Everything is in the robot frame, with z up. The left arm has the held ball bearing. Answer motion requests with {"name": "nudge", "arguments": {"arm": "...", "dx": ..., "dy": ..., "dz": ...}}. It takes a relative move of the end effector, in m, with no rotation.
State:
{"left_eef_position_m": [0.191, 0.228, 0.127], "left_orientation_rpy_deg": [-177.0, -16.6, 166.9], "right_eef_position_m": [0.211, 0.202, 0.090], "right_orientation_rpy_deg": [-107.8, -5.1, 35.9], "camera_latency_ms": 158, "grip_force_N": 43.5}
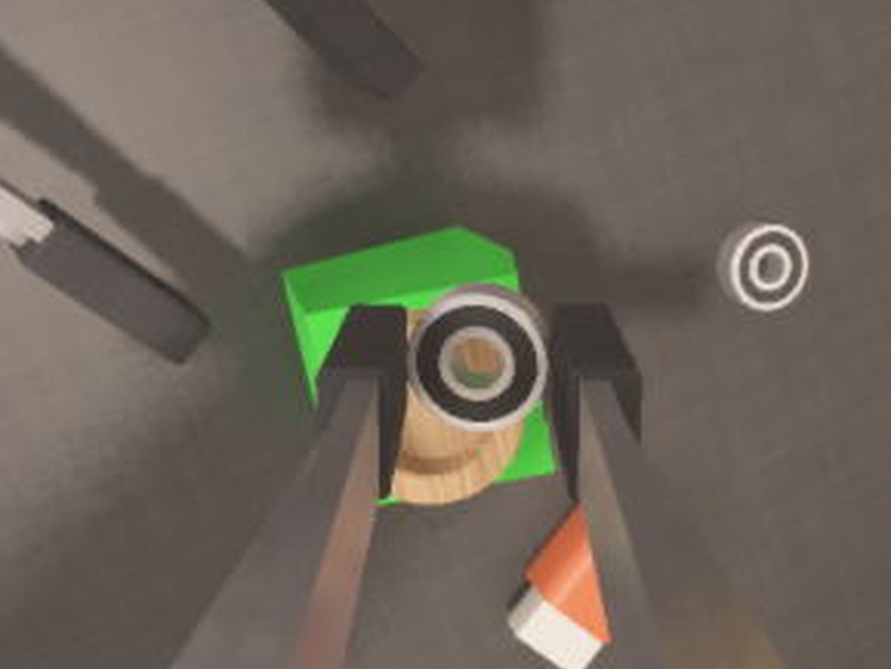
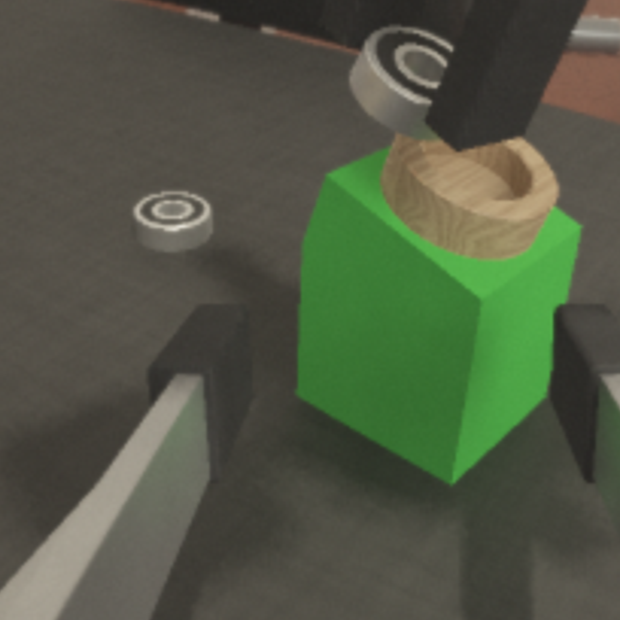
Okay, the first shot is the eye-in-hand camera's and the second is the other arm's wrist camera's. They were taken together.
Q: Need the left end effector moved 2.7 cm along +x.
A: {"name": "nudge", "arguments": {"arm": "left", "dx": 0.027, "dy": 0.000, "dz": 0.000}}
